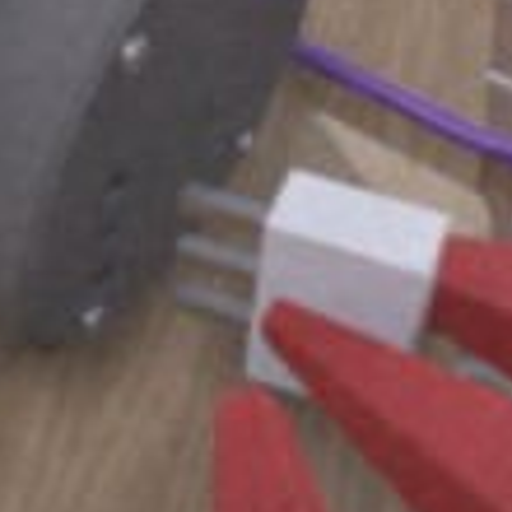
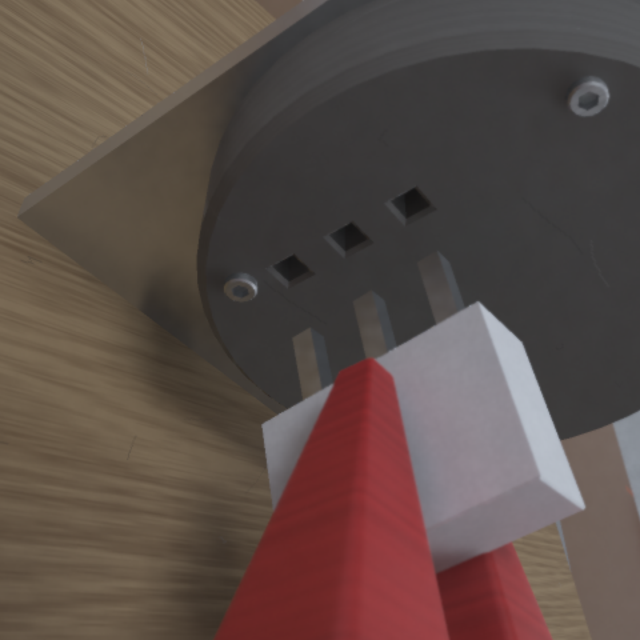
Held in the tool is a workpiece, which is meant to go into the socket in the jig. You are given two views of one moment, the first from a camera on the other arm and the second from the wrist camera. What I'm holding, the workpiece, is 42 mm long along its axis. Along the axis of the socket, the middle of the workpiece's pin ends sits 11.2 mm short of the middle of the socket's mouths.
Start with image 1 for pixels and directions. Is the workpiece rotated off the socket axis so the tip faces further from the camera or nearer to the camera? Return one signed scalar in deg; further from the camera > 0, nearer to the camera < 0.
-1
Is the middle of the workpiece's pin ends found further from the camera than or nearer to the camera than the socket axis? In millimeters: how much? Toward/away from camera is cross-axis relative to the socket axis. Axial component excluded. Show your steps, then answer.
Image 1: tip at (179, 247), socket at (109, 234)
Image 2: tip at (368, 300), socket at (348, 240)
Let g be the gap along the axis, d the offset away from image 1's camera, and s the offset downward in image 1
s ≈ -3.7 mm
In image 1 it looks 11.2 mm out along the axis: 0.96 g + 0.29 d = 11.2
In image 2 it looks 9.4 mm out along the axis: 0.67 g + 0.71 d - 0.2 s = 9.4
Solving: g = 11.2 mm, d = 1.7 mm
Answer: further, 1.7 mm
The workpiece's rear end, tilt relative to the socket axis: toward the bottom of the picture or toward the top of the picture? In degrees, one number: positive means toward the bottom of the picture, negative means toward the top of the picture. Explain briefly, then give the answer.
Tip at (179, 247)
30 mm back along its center line: (351, 302)
If it were straight, that would be at (337, 334)
The difference has a component of 34.9 px toward the top of the picture
At about 6.26 px/mm, that's 34.9 / 6.26 = 5.6 mm
Its rear end leans asin(5.6 / 30) = 11° that way, so its tip points toward the bottom of the picture
Answer: -11
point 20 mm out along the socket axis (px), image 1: (211, 291)
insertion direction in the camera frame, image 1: [-0.79, -0.43, 0.43]
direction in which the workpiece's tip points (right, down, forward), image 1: [-0.88, -0.26, 0.40]
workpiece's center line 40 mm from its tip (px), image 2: (429, 541)
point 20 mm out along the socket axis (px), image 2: (348, 332)
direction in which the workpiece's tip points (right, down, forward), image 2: [-0.18, -0.75, 0.63]
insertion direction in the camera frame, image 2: [0.00, -0.72, 0.69]
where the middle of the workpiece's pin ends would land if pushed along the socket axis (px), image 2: (367, 251)
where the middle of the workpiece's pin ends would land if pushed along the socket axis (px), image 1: (123, 216)
